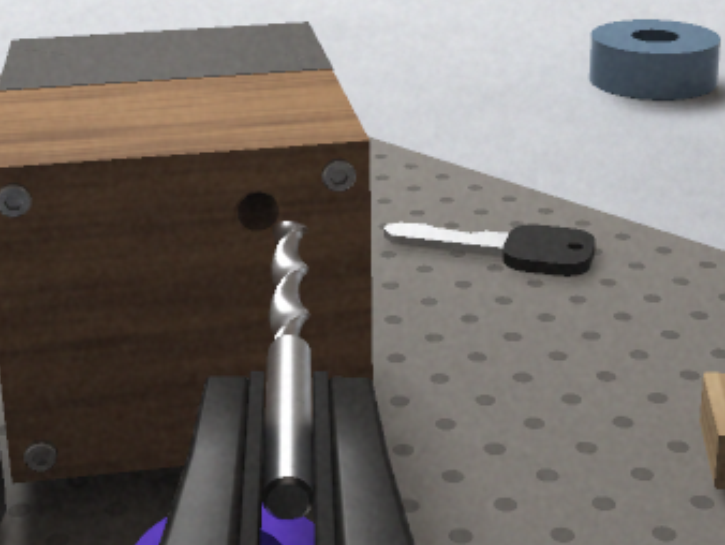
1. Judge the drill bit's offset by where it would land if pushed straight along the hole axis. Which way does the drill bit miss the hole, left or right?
right

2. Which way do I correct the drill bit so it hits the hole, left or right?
left

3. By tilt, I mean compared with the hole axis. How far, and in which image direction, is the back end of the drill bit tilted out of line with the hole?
7.1° to the left

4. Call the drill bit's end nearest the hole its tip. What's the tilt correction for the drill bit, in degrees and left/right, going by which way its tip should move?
7.1° left

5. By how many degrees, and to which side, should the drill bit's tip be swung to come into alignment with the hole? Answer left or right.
7.1 degrees, left

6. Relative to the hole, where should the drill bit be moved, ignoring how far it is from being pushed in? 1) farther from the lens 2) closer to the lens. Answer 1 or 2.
2
